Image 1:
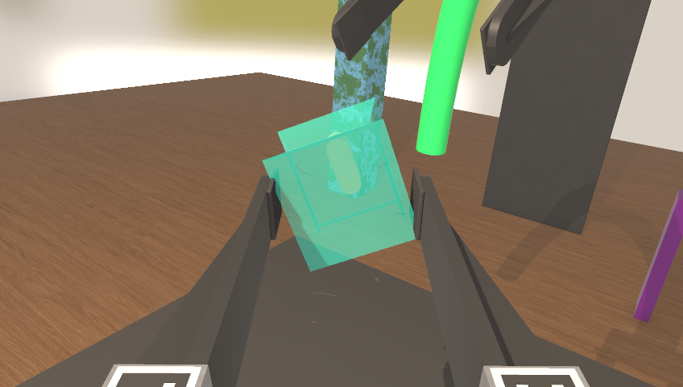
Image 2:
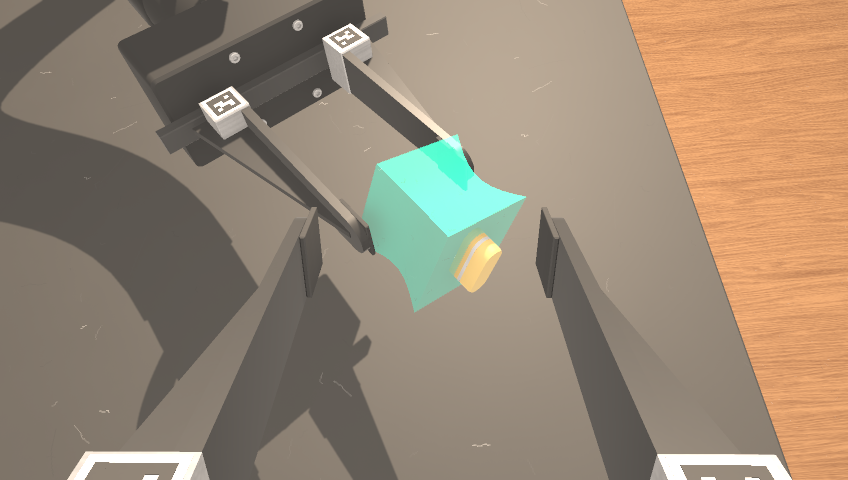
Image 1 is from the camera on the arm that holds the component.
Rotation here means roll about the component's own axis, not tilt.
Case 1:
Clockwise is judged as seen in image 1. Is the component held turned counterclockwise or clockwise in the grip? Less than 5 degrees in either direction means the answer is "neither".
Counterclockwise
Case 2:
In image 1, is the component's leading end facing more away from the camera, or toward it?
Away
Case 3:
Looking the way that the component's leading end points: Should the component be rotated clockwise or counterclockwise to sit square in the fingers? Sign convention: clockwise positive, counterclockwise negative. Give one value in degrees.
19
